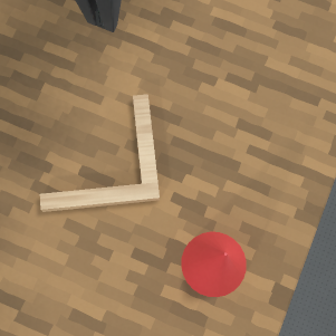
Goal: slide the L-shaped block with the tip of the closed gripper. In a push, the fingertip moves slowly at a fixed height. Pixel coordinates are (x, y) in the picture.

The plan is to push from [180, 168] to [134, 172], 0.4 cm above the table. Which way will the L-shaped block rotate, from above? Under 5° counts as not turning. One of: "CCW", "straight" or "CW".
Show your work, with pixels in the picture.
In the picture, it goes mostly left.
The center of mass is at [120, 171].
The push's line passes through the center of mass.
Pushing left, through the center of mass, slides it with almost no turn.
Answer: straight
